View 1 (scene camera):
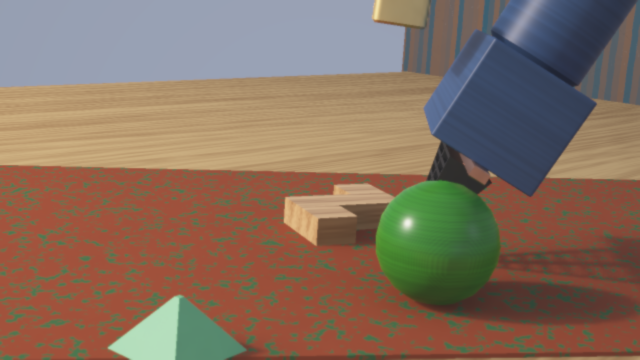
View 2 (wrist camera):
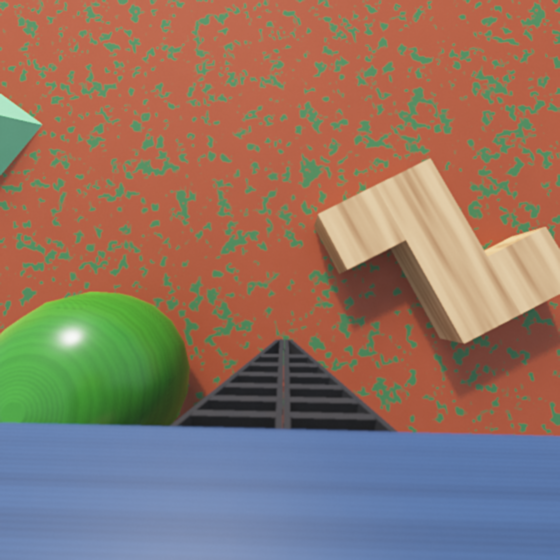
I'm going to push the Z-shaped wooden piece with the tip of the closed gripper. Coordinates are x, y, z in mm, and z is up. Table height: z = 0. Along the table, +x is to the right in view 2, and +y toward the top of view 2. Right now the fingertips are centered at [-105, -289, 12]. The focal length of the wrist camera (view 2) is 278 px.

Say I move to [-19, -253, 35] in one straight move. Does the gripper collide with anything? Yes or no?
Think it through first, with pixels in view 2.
Path of the gripper's tip: [284, 345] to [547, 245]
Height above the table: 12 mm to 35 mm
Nothing is in the way.
Answer: No

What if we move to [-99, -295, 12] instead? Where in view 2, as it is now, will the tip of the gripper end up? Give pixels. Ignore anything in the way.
[298, 362]

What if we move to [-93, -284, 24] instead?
[318, 336]

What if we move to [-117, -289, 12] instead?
[255, 345]
